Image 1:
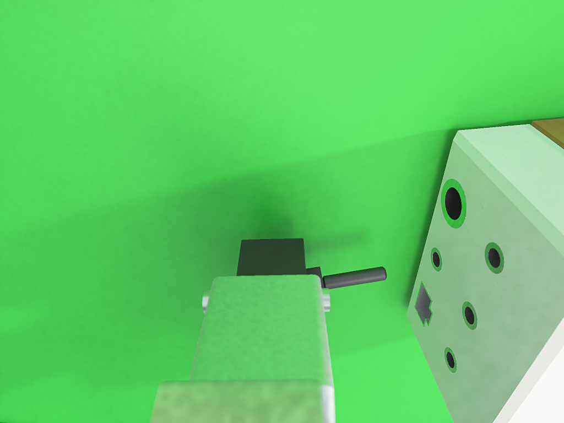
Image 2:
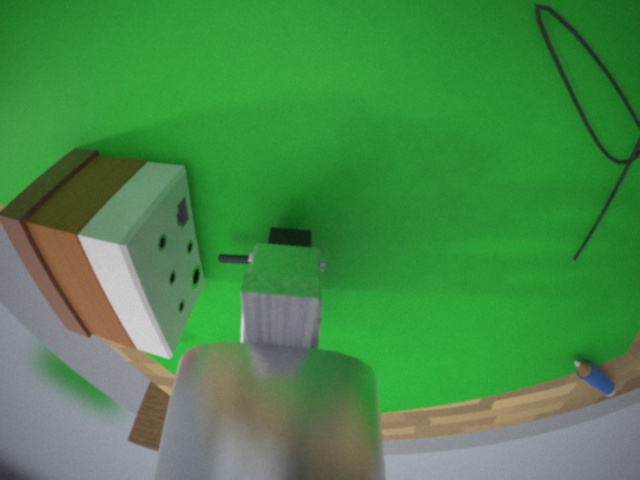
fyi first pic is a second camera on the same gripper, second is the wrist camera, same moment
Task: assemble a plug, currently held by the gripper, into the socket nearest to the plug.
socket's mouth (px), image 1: (436, 259)
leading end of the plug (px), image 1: (385, 272)
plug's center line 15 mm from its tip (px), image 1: (333, 281)
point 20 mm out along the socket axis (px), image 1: (369, 266)
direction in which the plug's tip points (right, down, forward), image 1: [0.98, -0.17, -0.06]
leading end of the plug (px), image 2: (219, 258)
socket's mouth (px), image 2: (189, 247)
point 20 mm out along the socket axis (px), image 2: (228, 254)
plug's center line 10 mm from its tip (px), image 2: (239, 259)
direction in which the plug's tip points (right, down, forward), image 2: [-1.00, -0.03, 0.06]
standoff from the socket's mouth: 16 mm
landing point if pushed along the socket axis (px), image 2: (187, 252)
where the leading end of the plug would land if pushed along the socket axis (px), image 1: (441, 266)
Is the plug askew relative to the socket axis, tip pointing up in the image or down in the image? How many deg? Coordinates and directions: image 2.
down, 7 degrees
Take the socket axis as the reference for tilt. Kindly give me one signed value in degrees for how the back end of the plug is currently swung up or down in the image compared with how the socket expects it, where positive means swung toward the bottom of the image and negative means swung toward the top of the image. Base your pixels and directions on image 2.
-7°
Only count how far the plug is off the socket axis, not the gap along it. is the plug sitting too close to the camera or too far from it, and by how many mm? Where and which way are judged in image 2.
too close to the camera, 2 mm
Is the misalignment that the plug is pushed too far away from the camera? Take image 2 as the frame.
No
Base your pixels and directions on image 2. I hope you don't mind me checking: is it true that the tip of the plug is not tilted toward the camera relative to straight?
Yes
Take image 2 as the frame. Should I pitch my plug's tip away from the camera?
No.
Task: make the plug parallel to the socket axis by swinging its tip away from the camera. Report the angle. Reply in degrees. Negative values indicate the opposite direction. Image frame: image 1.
8
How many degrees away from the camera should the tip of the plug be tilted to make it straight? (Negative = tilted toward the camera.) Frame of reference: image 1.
8°
